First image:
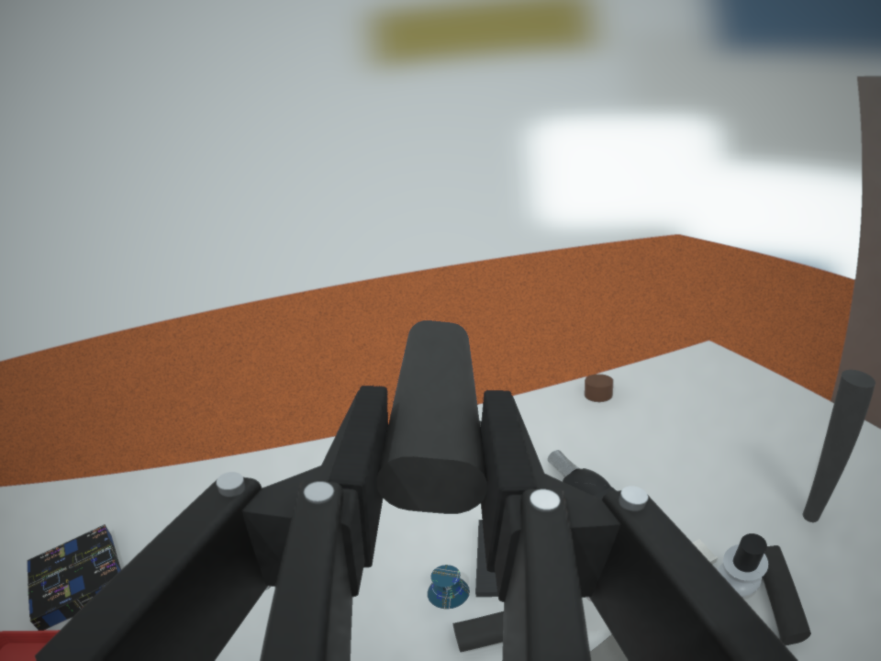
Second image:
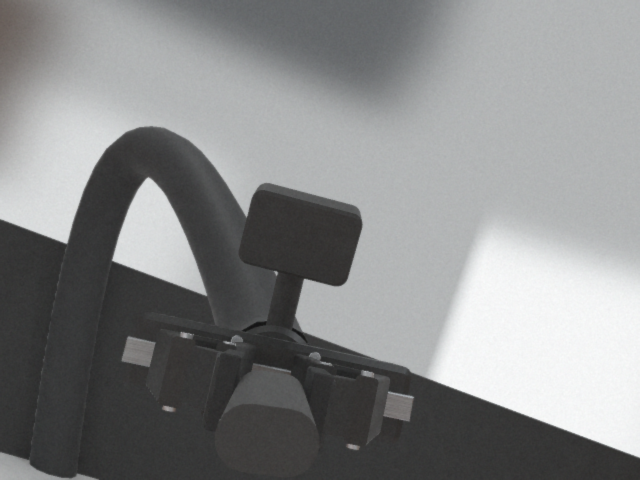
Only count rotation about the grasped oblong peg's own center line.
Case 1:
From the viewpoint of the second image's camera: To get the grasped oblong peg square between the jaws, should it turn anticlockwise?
no
